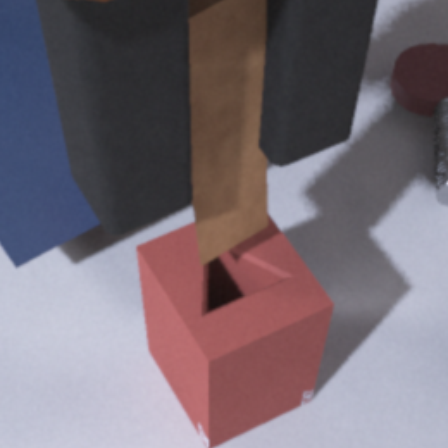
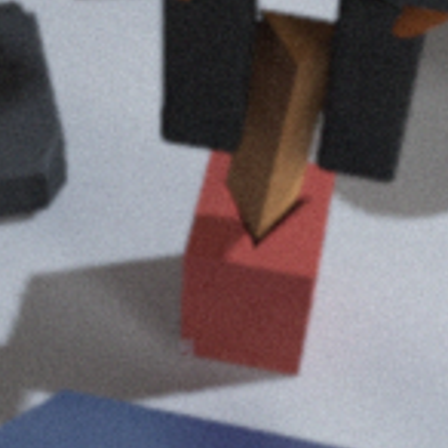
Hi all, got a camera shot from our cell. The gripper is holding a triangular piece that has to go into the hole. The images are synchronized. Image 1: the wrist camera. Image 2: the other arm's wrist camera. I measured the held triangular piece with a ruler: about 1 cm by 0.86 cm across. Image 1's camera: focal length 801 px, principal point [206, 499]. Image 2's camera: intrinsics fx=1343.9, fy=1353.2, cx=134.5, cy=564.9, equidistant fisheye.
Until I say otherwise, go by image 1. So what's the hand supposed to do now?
Swing the triangular piece's top 4° to the right and 3° further from the camera, pivoting on its leading end. Turn it 5° clockwise, as seen from its top. Move the triangular piece 1.7 mm to the right and 2.9 mm nearer to the camera. Then push it straight in.
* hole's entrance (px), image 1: [233, 274]
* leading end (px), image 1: [221, 230]
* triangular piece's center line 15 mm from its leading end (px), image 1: [213, 137]
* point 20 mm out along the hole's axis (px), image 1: [239, 150]
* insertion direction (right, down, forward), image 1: [0.00, 0.39, 0.92]
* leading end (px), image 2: [260, 205]
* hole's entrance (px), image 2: [262, 208]
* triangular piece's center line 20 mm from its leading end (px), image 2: [284, 102]
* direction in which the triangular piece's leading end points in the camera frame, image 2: [-0.07, 0.40, 0.91]
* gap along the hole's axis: 4.7 mm
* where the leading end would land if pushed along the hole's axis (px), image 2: [258, 227]
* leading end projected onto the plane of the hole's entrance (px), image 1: [220, 256]
